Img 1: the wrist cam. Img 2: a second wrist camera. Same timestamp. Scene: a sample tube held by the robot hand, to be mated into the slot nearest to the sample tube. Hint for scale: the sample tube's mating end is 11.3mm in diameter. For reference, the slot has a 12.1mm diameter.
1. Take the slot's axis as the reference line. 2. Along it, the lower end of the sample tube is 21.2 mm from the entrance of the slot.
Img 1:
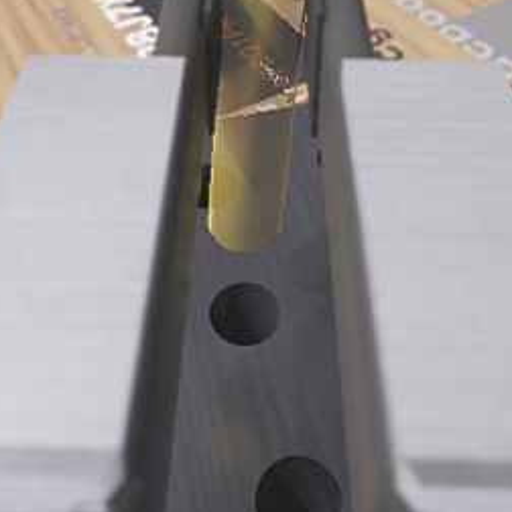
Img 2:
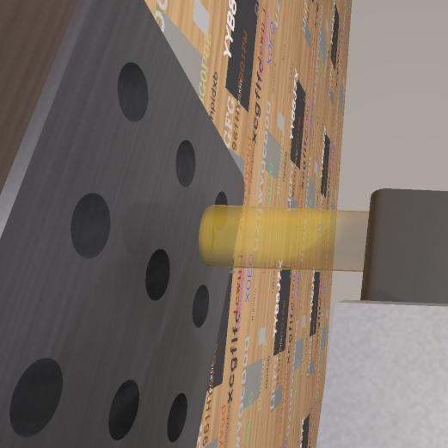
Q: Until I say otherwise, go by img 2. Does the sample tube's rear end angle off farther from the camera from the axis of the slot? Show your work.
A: Tip at [206, 235]
20 mm back along its center line: [318, 239]
If it were straight, that would be at [317, 241]
The difference has a component of 1.8 px farther from the camera
At about 0.92 px/mm, that's 1.8 / 0.92 = 2.0 mm
Its rear end leans asin(2.0 / 20) = 6° that way, so its tip points closer to the camera
=> Yes
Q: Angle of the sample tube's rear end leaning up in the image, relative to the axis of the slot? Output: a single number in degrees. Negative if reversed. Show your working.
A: Tip at [206, 235]
20 mm back along its center line: [318, 239]
If it were straight, that would be at [317, 241]
The difference has a component of 1.7 px up in the image
At about 5.45 px/mm, that's 1.7 / 5.45 = 0.3 mm
Its rear end leans asin(0.3 / 20) = 1° that way, so its tip points down in the image
=> 1
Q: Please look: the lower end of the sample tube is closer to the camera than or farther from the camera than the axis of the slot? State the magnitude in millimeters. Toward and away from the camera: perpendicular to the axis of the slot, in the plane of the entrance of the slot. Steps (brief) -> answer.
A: Img 2: tip at [206, 235], slot at [91, 225]
Img 1: tip at [244, 227], slot at [244, 312]
Let g be the gap along the axis, d the offset away from img 2's camera, and s the offset downward in img 2
s ≈ 0.7 mm
In img 2 it looks 18.0 mm out along the axis: 0.86 g + 0.51 d = 18.0
In img 1 it looks 0.0 mm across the axis (right is positive): 0.82 d + 0.57 s = 0.0
Solving: g = 21.2 mm, d = -0.5 mm
=> Closer, 0.5 mm
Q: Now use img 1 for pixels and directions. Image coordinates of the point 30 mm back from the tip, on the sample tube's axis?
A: [258, 64]
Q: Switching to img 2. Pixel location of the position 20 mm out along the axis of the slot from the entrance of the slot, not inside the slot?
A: [201, 231]
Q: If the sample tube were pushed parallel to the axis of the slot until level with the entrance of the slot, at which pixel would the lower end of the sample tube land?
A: [89, 229]
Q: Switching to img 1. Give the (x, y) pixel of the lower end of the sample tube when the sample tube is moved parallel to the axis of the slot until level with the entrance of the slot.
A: [244, 317]
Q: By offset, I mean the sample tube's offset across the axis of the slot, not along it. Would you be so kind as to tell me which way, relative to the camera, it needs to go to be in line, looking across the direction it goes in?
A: Away from the camera
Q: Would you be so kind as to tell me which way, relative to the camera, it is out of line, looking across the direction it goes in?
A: Toward the camera
